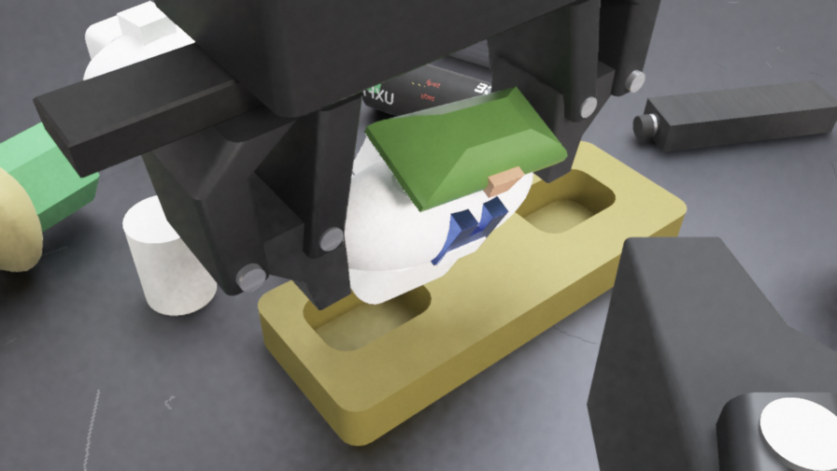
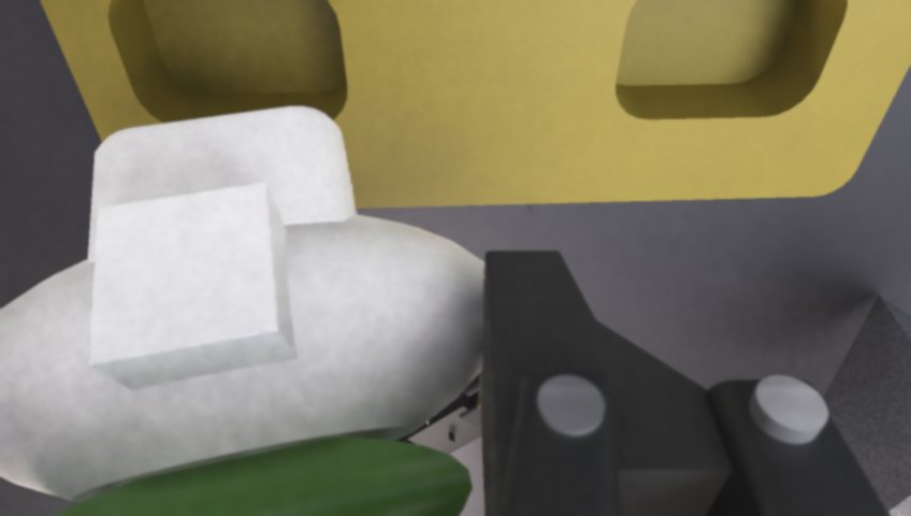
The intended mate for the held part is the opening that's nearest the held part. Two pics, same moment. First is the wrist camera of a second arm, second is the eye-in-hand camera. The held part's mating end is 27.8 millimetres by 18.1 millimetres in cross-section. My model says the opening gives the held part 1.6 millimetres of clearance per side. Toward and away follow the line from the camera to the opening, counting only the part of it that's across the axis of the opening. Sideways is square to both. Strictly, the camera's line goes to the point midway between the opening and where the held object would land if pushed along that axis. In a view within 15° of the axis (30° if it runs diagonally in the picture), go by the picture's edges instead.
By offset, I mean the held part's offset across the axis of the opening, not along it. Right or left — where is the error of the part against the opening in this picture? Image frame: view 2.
Right
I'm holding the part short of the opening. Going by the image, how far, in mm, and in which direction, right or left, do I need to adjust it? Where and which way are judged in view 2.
5.7 mm, left
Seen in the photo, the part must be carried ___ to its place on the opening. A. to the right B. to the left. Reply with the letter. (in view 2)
B
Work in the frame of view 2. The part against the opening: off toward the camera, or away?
away
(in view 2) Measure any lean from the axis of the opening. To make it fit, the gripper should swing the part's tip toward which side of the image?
Right
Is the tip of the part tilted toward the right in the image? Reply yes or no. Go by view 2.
no
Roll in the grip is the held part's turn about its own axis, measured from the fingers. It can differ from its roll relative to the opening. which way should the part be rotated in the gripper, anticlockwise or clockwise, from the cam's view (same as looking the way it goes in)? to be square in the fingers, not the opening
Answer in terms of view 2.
anticlockwise
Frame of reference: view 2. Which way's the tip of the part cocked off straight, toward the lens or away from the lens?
Toward
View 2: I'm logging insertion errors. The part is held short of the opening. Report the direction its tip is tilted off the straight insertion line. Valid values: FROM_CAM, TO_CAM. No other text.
TO_CAM
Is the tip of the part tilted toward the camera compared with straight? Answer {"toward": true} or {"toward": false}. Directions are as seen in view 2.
{"toward": true}
